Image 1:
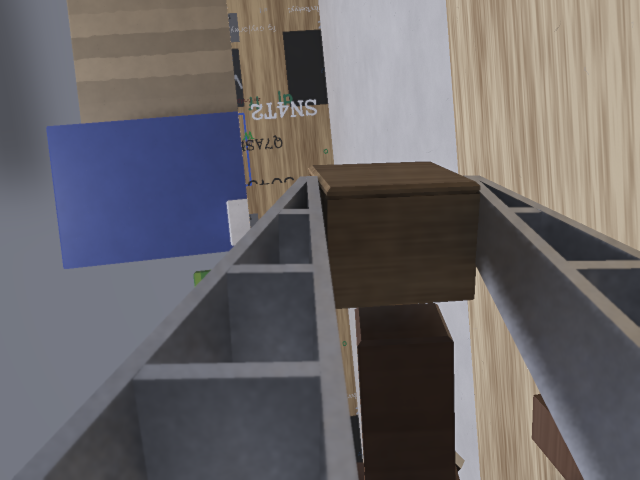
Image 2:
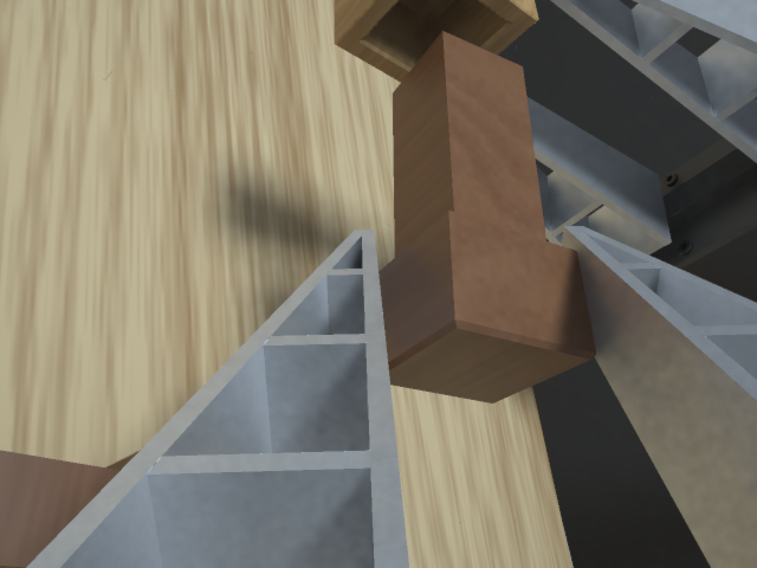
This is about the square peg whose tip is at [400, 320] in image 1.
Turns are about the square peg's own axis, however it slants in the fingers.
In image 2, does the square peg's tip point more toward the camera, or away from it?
Away
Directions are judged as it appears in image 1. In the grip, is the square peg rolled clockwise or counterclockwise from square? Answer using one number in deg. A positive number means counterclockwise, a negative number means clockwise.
28
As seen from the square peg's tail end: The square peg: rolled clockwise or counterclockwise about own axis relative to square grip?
Clockwise
